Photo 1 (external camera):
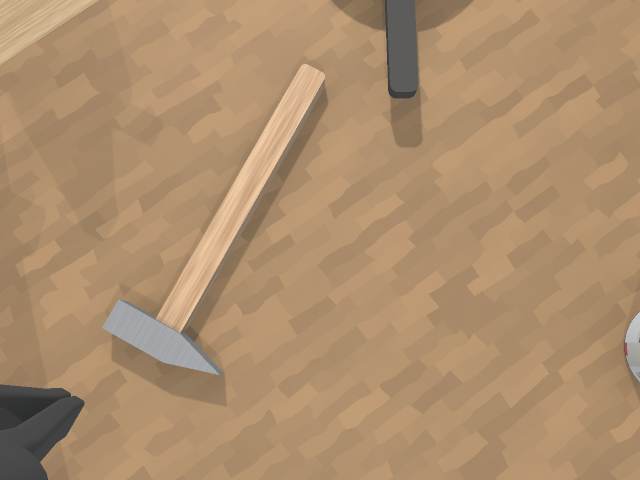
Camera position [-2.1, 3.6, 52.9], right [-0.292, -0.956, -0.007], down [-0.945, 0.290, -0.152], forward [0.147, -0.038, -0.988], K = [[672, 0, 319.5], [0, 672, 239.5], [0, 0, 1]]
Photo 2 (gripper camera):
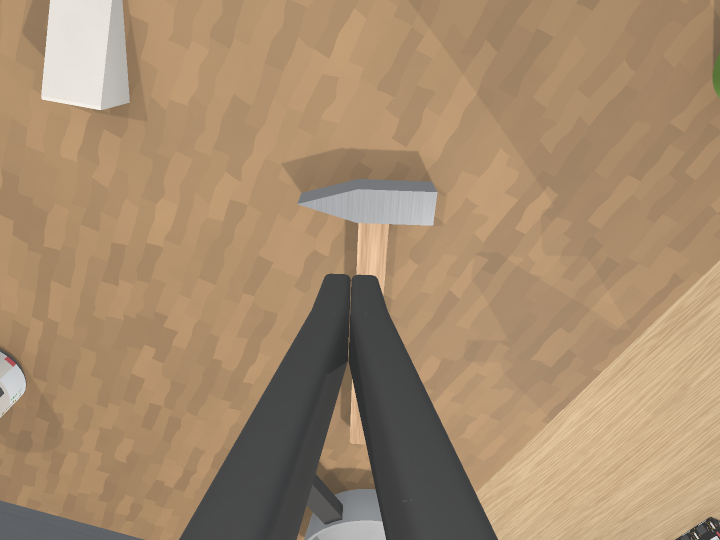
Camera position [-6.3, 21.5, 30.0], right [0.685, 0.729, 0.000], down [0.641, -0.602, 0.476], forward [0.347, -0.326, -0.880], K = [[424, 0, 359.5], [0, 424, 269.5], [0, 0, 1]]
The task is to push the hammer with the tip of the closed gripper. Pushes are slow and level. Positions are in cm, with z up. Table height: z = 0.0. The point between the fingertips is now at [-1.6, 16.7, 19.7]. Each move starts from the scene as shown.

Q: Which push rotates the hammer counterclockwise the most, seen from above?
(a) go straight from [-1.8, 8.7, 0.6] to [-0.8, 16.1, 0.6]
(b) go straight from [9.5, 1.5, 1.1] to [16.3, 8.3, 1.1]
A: (b)

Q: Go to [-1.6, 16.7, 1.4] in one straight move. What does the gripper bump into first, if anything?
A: Nothing

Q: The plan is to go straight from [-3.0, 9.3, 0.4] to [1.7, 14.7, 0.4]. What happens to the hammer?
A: It slides, and turns clockwise by about 20° (seen from above).

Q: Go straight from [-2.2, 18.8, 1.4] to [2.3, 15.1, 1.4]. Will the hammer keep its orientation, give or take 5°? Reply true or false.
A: true

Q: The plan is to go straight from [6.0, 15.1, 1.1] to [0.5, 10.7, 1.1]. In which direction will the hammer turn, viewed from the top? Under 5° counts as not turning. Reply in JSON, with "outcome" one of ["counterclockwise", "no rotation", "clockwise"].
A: {"outcome": "clockwise"}

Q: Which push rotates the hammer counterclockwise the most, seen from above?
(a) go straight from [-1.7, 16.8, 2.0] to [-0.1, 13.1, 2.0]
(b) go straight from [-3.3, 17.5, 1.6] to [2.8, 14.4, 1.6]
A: (a)
